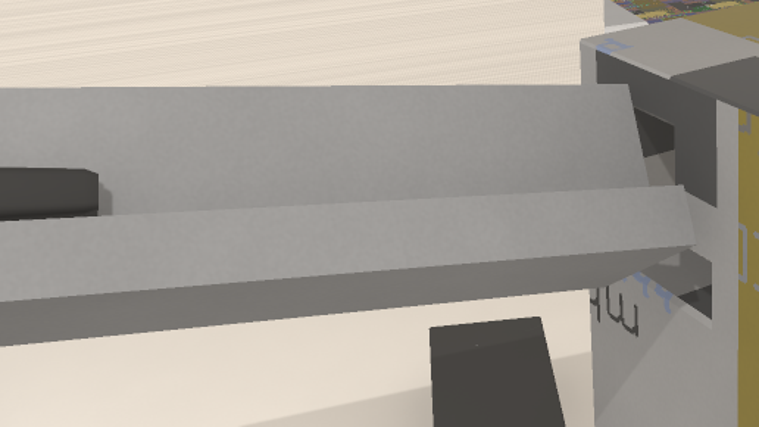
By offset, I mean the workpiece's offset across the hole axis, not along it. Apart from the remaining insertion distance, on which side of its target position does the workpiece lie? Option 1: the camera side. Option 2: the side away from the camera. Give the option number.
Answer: 1
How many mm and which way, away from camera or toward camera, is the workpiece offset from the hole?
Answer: 2.2 mm toward the camera.
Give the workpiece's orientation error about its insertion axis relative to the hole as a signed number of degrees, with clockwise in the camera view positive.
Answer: -36°
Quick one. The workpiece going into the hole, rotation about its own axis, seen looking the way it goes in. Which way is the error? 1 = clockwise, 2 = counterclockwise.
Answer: 2
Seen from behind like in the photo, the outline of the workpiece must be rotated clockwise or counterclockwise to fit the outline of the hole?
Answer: clockwise
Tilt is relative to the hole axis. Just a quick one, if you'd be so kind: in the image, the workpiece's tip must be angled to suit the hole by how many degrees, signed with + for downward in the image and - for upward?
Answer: -11°
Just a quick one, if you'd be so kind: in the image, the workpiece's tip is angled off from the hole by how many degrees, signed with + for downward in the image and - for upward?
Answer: +11°
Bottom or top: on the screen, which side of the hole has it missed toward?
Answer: top
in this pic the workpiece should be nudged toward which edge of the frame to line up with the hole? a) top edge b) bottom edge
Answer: b
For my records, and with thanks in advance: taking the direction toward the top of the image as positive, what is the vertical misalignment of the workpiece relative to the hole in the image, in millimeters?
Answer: +5.1 mm
